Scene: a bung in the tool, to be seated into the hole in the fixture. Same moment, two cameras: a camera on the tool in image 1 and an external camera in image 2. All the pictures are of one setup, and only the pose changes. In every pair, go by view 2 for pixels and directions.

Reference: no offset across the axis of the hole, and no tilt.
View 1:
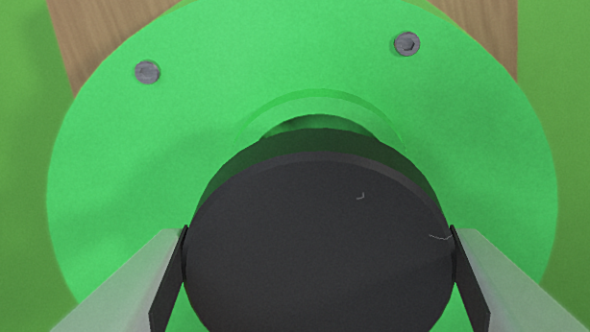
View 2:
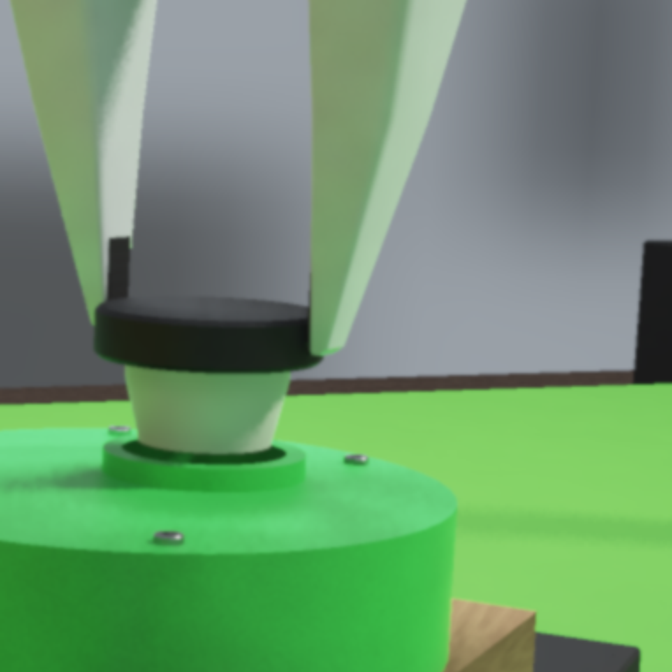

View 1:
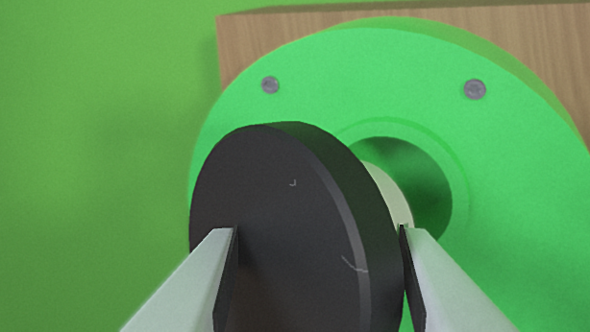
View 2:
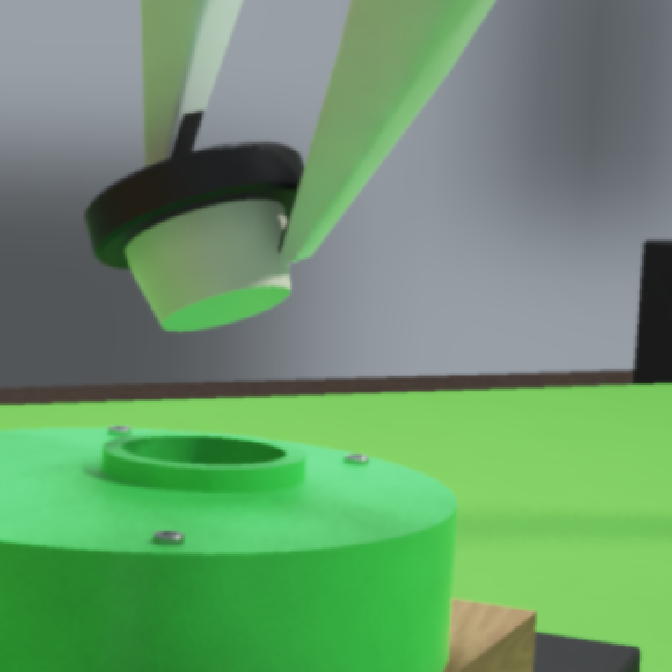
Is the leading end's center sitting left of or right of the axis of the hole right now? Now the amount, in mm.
3 mm right
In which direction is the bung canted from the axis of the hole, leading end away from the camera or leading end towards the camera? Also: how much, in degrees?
20° towards

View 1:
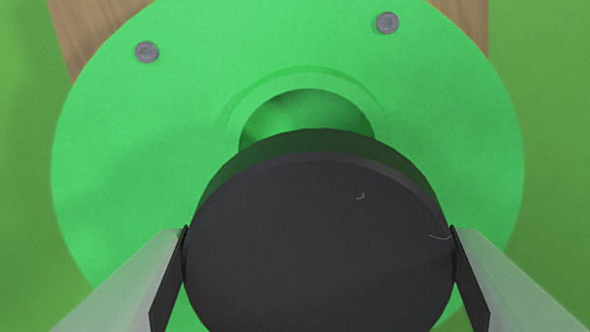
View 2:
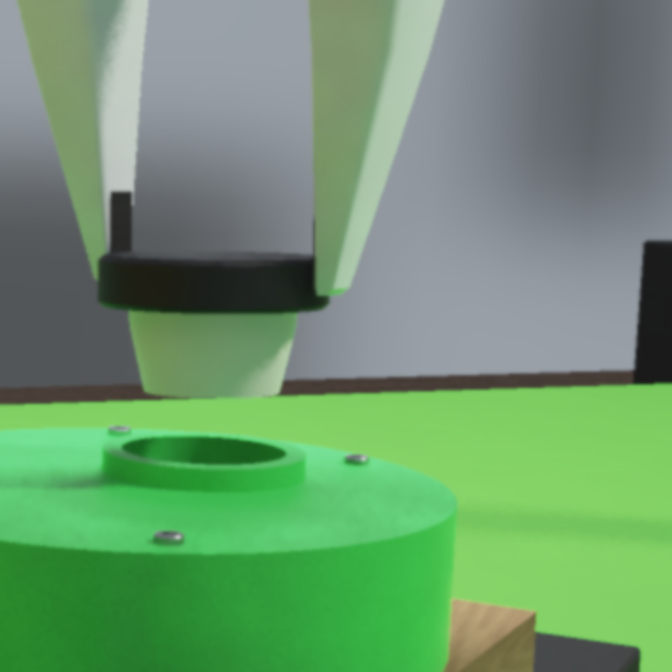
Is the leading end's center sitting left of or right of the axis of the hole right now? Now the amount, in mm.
1 mm right
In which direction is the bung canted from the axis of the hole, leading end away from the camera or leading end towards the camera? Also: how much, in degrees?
2° towards

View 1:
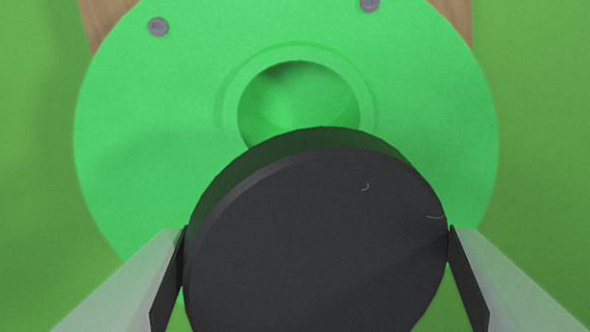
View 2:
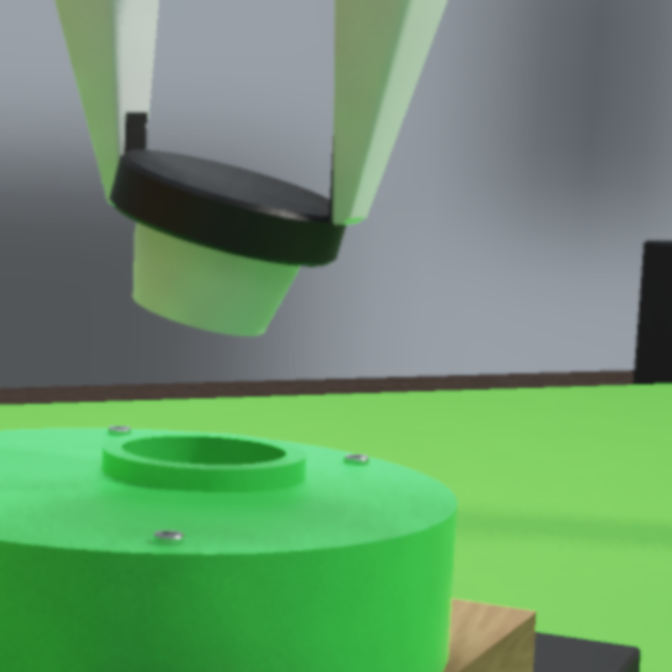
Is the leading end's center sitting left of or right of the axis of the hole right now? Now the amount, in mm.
2 mm left
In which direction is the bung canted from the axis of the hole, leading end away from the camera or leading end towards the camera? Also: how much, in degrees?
6° away

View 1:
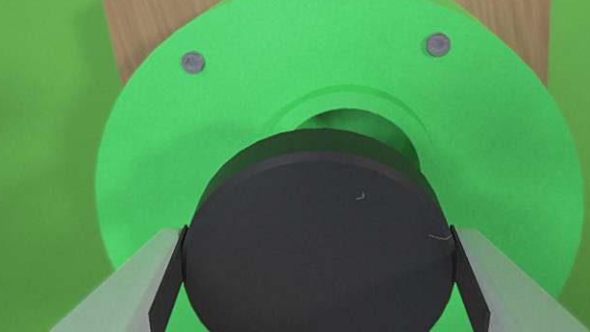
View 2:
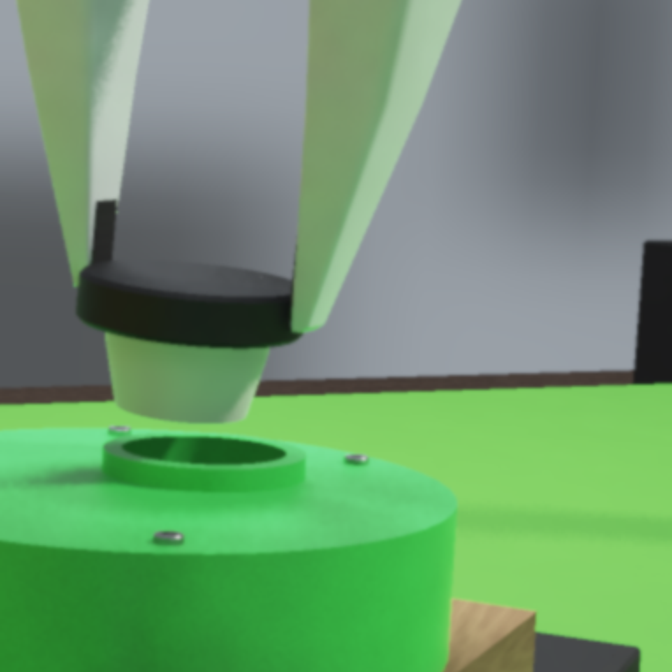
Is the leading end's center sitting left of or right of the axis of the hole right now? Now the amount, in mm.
5 mm left
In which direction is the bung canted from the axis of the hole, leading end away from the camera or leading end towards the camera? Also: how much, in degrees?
3° away
